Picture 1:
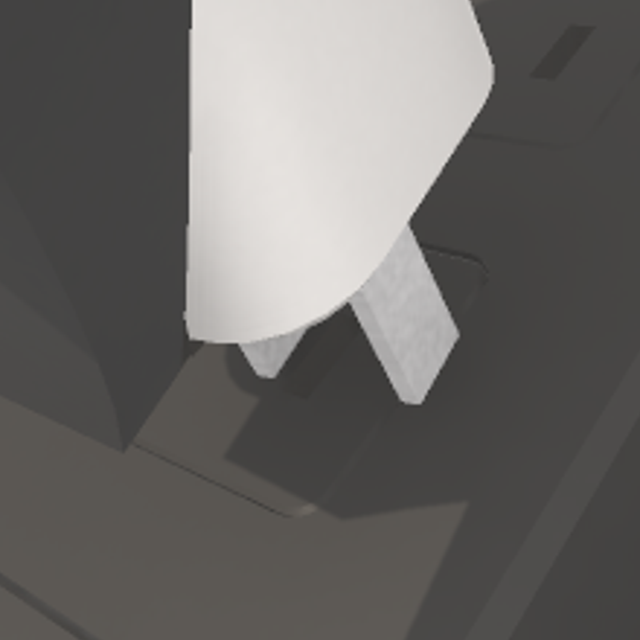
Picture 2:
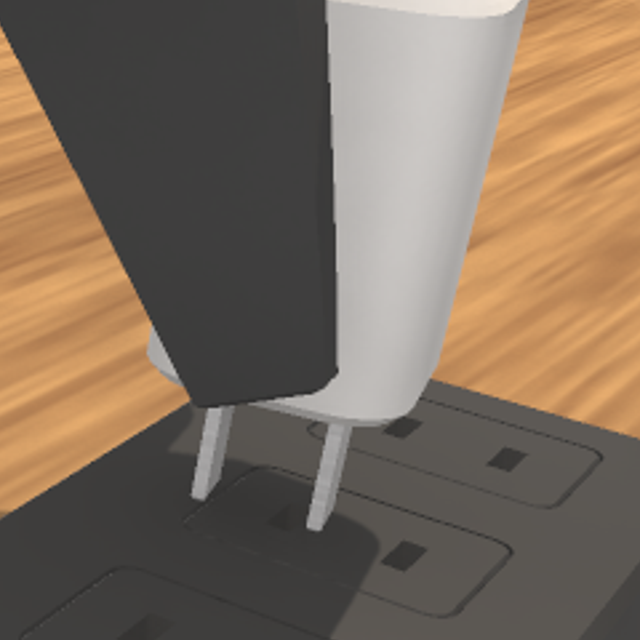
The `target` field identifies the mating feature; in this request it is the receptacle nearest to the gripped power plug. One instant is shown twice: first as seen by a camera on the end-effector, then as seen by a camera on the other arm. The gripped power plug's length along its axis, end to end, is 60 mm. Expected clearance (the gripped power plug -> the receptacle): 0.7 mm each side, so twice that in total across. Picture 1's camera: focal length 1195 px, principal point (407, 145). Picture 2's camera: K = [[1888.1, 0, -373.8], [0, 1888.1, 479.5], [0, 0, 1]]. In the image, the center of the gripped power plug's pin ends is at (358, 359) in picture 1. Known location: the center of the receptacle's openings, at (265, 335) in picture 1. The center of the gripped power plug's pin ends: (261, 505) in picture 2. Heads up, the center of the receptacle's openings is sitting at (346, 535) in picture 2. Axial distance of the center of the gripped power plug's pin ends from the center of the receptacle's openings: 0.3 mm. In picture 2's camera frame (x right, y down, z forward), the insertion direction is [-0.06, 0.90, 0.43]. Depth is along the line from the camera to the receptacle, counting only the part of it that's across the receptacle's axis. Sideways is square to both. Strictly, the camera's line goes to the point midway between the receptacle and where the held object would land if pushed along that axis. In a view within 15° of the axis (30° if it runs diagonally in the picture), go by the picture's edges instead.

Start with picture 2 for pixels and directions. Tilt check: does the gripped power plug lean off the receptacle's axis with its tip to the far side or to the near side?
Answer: far side

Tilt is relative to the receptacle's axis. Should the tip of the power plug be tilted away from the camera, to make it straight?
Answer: No

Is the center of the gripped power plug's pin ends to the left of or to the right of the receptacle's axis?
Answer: left

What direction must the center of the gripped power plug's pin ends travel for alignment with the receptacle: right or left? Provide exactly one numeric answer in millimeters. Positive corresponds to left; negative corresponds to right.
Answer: -9

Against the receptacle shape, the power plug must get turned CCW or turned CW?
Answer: CW

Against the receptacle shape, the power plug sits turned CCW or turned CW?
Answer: CCW

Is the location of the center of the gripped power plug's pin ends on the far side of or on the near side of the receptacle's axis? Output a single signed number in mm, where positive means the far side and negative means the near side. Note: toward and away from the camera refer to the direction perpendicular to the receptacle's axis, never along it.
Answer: +2

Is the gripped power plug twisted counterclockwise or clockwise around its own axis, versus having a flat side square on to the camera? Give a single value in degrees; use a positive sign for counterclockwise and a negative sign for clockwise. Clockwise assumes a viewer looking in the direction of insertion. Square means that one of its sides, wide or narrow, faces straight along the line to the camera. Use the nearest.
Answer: -9
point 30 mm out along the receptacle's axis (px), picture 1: (61, 23)
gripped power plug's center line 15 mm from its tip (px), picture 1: (275, 204)
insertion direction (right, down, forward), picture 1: [0.36, 0.74, 0.56]
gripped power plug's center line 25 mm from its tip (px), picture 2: (305, 296)
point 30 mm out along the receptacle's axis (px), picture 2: (412, 275)
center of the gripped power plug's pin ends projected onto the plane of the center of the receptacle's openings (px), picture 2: (260, 508)
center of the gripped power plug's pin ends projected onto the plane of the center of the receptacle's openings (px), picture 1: (359, 362)

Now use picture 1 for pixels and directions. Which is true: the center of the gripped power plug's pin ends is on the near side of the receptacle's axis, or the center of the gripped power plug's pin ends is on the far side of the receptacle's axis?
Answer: near side
